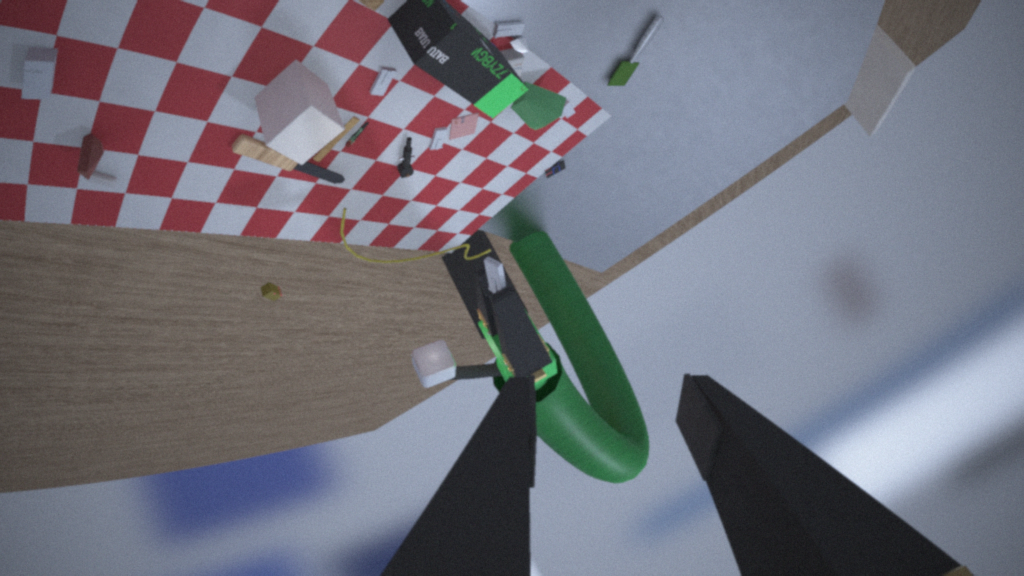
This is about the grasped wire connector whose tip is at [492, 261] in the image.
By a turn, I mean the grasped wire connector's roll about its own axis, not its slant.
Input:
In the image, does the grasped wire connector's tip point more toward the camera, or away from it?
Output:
Toward
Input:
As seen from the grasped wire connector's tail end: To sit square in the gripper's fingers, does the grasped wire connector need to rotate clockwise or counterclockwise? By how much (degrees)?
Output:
21 degrees counterclockwise
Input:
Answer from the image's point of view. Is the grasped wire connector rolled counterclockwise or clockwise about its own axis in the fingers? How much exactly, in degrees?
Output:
21 degrees counterclockwise
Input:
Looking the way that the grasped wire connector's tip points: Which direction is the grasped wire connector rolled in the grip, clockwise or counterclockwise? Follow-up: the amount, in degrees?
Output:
21 degrees clockwise
